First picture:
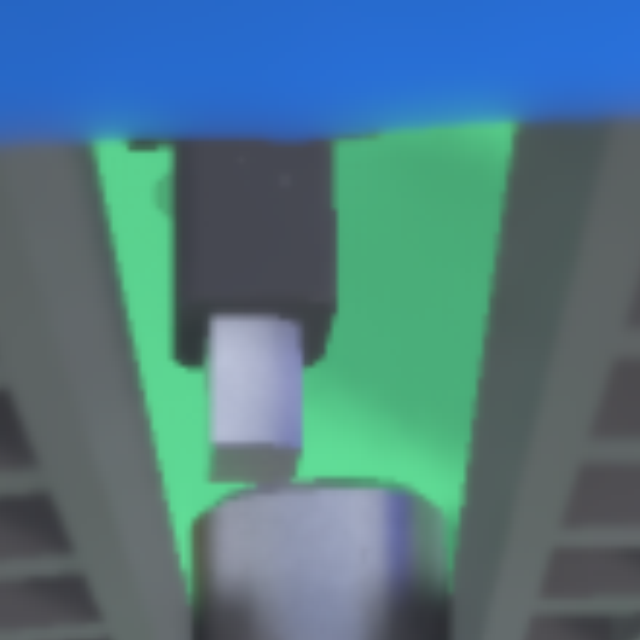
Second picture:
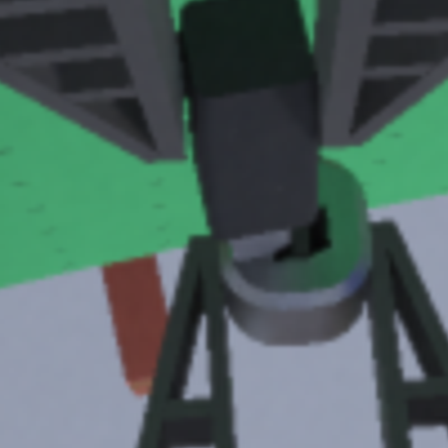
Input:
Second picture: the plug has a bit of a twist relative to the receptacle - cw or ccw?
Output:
ccw
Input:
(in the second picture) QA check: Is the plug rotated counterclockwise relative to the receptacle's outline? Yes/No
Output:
Yes
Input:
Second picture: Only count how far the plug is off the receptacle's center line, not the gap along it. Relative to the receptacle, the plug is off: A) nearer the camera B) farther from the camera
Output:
A
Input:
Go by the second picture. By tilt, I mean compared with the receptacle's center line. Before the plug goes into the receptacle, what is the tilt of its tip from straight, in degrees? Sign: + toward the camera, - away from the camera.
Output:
+2°
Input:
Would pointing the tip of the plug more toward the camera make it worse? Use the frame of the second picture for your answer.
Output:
Yes
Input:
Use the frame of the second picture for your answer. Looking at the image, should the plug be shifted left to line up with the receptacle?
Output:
No
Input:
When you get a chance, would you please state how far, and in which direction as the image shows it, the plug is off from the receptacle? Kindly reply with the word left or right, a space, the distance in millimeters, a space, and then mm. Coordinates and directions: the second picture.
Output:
left 5.5 mm
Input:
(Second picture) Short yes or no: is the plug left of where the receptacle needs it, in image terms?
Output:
Yes
